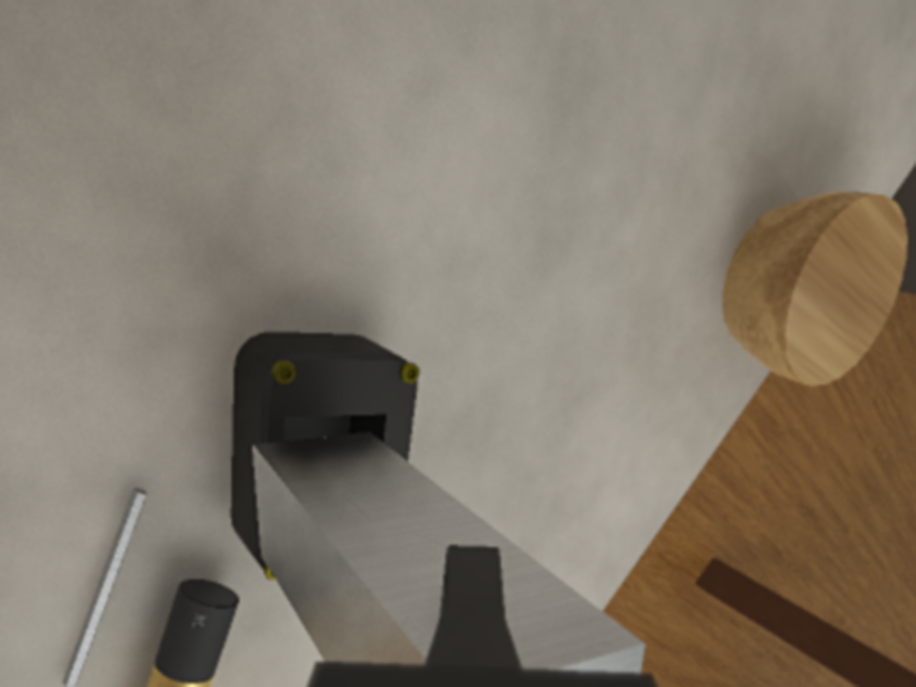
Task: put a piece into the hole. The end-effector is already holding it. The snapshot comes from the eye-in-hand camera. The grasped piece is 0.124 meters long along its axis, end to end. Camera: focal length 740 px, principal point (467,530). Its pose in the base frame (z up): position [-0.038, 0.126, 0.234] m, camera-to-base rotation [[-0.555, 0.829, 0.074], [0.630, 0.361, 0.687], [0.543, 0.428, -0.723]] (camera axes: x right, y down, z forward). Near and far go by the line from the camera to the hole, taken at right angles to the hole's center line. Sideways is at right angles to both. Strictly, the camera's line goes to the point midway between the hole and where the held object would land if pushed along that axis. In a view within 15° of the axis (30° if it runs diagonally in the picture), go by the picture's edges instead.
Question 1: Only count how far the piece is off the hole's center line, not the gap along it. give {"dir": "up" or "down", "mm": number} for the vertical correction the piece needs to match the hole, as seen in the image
{"dir": "up", "mm": 9.9}

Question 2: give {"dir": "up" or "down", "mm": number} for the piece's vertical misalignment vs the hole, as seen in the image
{"dir": "down", "mm": 9.9}

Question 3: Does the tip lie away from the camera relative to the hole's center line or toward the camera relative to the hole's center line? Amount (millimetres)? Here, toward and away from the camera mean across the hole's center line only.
Toward, 10.0 mm

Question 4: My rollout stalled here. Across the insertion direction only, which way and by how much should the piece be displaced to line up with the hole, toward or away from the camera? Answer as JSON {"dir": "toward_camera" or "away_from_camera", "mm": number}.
{"dir": "away_from_camera", "mm": 10.0}

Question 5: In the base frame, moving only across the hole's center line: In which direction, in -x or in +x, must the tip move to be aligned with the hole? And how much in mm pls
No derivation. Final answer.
-x, 7.5 mm

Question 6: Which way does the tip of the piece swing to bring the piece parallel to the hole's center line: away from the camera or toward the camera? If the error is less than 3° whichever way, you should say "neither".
Toward

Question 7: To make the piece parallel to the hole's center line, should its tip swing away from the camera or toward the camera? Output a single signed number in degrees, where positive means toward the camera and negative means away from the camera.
+7

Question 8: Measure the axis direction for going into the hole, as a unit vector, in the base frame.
[0.00, 0.00, -1.00]

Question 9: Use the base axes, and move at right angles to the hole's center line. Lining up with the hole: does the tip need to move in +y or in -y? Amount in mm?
+y, 11.9 mm

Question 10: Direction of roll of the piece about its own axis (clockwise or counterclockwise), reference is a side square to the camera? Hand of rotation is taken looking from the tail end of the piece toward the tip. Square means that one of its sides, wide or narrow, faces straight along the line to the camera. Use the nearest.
Clockwise

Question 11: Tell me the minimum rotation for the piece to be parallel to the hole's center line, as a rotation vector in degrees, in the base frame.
[-7, 0, 0]

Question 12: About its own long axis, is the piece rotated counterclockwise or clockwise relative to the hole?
Counterclockwise

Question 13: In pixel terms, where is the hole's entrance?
(333,466)

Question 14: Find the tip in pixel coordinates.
(315,493)

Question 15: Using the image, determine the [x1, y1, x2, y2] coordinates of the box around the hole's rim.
[279, 413, 387, 521]

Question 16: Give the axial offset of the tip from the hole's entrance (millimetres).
18.5 mm

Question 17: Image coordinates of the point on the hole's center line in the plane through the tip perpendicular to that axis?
(358,489)

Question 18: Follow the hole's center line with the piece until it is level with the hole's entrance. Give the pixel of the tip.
(292,470)
